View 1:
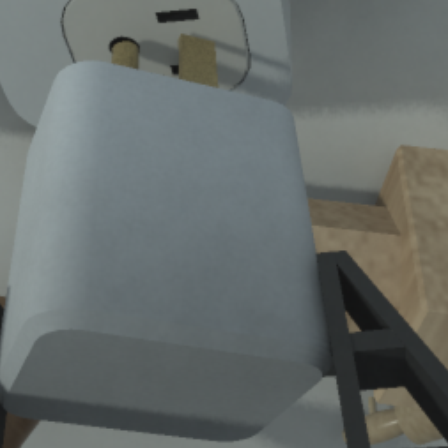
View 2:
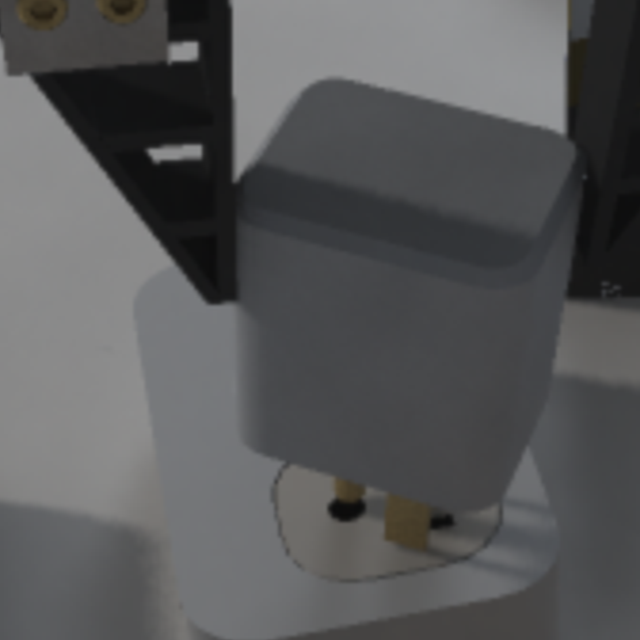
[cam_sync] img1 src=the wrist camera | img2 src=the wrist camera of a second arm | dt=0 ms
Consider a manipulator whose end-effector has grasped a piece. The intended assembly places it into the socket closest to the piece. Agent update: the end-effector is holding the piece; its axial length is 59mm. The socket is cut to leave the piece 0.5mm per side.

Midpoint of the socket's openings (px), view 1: (156, 45)
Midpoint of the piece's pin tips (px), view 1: (157, 56)
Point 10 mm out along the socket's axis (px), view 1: (149, 84)
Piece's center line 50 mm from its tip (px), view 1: (157, 323)
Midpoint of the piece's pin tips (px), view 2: (387, 503)
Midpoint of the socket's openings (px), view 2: (386, 500)
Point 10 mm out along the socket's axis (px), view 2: (381, 451)
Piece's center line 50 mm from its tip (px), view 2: (407, 229)
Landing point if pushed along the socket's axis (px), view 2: (387, 508)
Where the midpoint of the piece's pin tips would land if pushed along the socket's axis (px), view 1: (157, 52)

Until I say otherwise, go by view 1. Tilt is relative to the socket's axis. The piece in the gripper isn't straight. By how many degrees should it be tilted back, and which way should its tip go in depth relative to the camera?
2°, tip away from the camera

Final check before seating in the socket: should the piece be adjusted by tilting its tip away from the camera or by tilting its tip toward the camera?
It should be adjusted by tilting its tip 2° away from the camera.

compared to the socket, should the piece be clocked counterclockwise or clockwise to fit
counterclockwise

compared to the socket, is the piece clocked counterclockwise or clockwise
clockwise

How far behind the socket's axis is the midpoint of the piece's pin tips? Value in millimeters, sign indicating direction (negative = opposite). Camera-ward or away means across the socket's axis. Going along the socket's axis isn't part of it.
+1.6

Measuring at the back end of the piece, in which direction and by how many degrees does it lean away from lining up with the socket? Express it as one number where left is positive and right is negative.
-6°

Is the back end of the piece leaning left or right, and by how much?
Right, 6°
